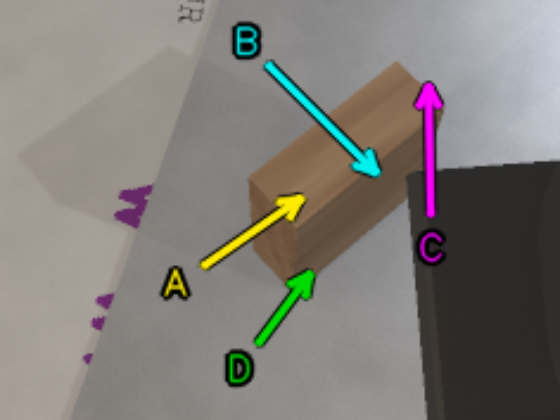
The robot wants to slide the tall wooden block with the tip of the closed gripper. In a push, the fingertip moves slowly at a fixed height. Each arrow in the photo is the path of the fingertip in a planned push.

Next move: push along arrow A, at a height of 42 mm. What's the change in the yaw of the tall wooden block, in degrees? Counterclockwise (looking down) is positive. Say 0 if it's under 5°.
0
